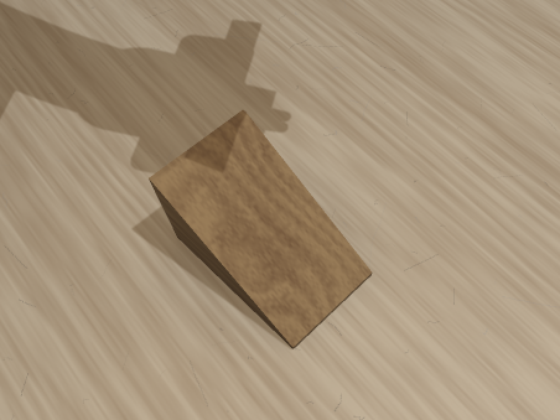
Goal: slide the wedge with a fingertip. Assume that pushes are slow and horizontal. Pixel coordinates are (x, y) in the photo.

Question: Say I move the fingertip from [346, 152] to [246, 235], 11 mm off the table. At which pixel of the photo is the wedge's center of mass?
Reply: [251, 223]

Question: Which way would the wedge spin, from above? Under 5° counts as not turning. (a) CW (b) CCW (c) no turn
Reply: c
